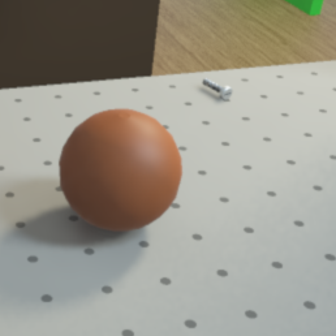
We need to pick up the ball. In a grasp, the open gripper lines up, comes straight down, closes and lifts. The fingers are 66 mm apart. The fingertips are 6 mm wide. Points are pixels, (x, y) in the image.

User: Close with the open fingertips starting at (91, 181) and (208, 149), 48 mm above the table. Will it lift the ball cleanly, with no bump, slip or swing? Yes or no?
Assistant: No
